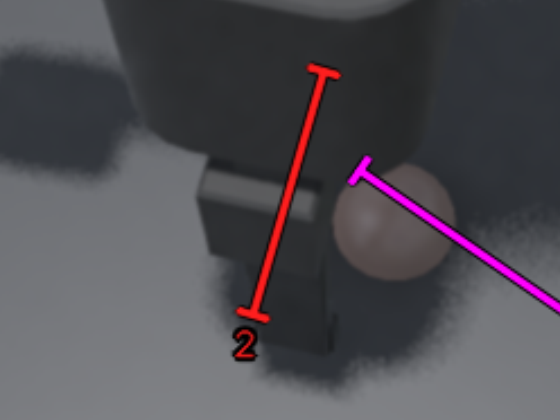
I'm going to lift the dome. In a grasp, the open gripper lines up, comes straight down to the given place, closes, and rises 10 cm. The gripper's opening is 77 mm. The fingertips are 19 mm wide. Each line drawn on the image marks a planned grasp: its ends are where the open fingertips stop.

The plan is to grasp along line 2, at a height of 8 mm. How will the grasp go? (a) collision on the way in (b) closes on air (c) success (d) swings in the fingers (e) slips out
b
